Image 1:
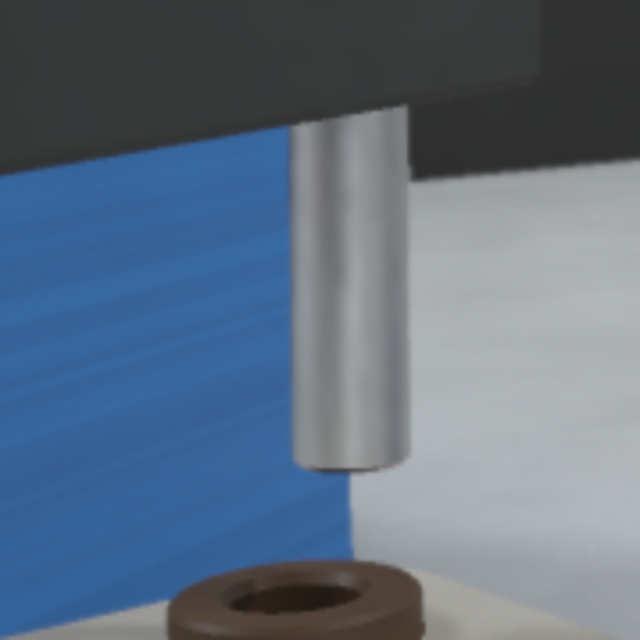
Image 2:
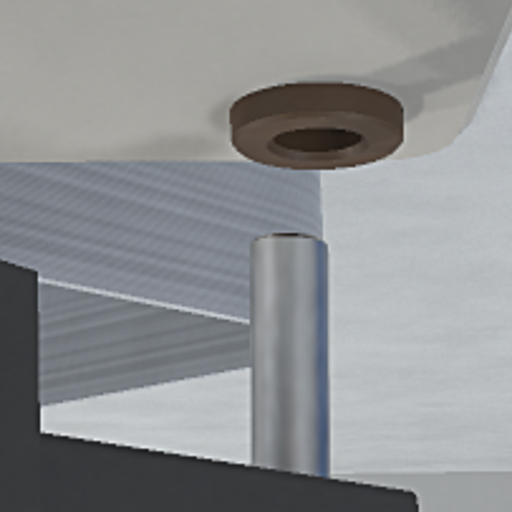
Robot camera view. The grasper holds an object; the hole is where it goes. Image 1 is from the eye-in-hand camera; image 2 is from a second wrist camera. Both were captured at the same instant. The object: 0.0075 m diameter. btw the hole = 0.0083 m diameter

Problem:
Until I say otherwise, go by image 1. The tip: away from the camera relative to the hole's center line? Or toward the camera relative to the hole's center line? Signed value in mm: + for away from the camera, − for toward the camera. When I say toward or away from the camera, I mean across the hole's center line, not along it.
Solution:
-1.3
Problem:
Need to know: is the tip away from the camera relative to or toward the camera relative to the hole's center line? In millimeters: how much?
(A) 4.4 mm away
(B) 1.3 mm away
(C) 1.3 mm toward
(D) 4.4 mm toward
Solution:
C
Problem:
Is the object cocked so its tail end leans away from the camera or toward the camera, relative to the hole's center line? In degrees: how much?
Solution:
1° toward
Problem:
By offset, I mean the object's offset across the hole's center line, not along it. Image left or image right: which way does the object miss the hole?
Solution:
Image right
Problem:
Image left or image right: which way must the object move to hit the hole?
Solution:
Image left
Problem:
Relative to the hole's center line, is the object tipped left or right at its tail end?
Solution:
Right
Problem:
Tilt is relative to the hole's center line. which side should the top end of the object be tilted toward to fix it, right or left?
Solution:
left
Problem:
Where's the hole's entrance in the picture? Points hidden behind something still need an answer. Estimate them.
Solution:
(294, 591)
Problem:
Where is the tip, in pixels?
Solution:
(351, 461)
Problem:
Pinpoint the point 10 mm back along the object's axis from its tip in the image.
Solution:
(349, 301)
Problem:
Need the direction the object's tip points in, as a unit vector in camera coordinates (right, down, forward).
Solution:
[0.01, 1.00, 0.02]
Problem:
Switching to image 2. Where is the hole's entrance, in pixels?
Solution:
(318, 145)
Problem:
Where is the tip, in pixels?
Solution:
(288, 241)
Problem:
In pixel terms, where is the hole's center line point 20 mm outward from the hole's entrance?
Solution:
(328, 361)
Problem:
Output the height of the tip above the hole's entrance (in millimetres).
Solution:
8.2
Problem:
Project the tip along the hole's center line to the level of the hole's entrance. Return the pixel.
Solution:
(284, 154)
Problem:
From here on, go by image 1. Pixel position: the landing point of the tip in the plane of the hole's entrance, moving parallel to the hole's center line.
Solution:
(357, 592)
